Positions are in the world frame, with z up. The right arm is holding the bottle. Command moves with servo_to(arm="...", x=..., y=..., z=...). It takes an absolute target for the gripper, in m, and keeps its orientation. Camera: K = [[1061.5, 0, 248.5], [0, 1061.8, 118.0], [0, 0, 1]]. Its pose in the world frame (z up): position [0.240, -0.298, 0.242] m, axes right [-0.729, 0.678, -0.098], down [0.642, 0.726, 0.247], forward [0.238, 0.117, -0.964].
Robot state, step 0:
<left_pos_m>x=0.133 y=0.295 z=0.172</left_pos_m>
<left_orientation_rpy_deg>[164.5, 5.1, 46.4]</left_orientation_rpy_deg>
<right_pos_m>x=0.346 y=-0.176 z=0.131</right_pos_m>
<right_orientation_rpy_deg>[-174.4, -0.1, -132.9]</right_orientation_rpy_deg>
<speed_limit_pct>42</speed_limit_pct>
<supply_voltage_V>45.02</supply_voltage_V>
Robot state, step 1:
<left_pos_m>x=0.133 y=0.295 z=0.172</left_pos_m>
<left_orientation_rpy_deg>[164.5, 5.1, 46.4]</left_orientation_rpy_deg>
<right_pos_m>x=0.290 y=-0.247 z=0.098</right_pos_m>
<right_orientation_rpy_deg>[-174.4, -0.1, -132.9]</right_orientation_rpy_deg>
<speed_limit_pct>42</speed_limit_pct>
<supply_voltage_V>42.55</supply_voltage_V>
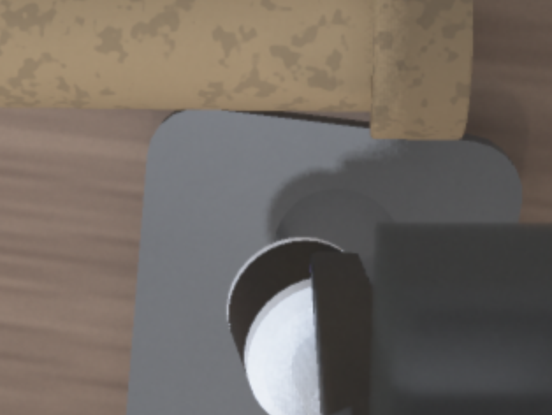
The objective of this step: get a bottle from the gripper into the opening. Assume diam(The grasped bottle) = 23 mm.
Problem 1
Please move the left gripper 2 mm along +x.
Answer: servo_to(arm="left", x=0.135, y=0.295, z=0.172)
